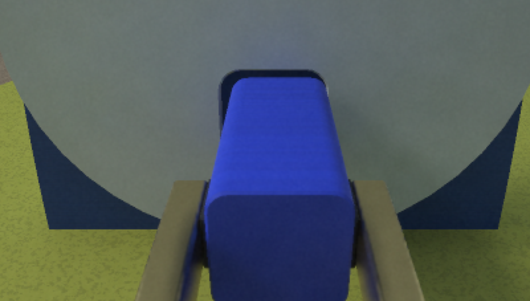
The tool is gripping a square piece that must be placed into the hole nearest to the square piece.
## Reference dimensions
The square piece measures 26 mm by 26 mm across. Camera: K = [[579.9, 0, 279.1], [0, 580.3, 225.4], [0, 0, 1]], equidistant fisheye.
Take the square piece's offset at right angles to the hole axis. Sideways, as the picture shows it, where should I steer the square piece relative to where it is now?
Further left
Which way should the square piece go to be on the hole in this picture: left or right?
left
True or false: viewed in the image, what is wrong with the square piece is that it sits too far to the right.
True
